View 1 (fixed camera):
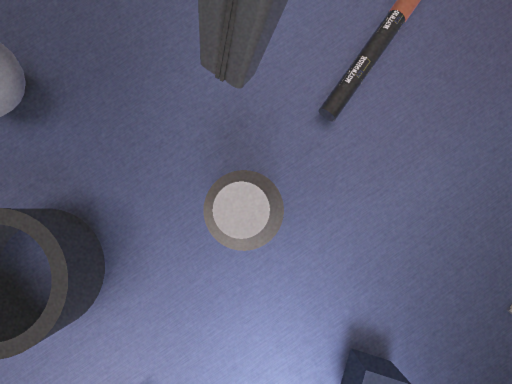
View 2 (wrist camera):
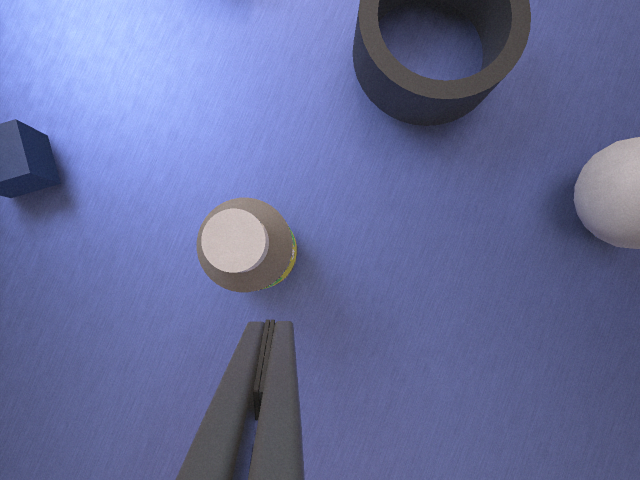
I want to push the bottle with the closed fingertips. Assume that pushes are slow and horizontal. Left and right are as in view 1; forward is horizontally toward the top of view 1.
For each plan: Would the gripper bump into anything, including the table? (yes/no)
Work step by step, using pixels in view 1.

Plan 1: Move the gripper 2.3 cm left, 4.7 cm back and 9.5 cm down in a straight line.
Path of the gripper's tip: [227, 71] to [203, 223]
Height above the table: 16.4 cm to 6.9 cm
After 7.1 cm, a finger hits the bottle at [219, 191].
Answer: yes
